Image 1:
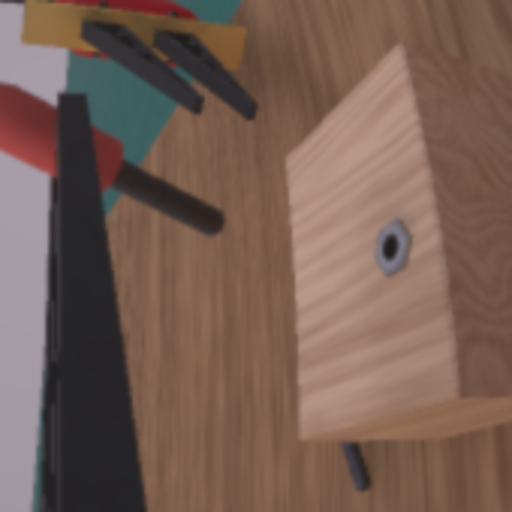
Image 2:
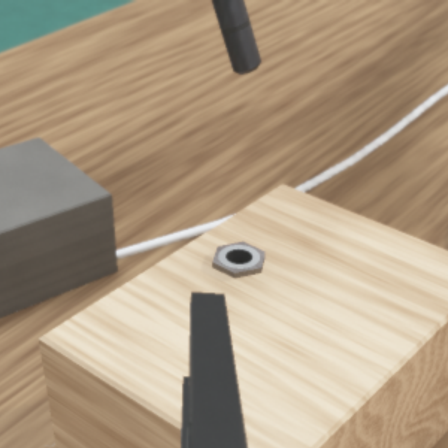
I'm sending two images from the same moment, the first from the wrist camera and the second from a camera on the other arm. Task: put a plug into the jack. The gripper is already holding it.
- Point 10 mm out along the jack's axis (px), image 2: [240, 222]
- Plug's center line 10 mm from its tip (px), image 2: [234, 23]

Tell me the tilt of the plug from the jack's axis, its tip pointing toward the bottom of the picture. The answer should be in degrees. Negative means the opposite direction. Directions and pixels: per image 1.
14.9
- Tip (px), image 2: [248, 70]
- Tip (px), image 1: [218, 225]

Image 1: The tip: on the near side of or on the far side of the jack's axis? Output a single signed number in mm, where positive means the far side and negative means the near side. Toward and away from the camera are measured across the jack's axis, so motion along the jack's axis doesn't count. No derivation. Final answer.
-0.8
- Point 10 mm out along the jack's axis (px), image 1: [357, 242]
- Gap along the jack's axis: 47.1 mm
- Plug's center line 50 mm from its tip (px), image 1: [18, 123]
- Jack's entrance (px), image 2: [239, 256]
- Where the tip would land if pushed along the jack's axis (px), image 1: [391, 250]
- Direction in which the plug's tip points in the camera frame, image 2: [0.32, 0.78, 0.54]
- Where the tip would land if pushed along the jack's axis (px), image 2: [240, 254]

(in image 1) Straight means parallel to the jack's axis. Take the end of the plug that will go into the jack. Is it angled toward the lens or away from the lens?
Away from the lens
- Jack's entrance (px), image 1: [390, 247]
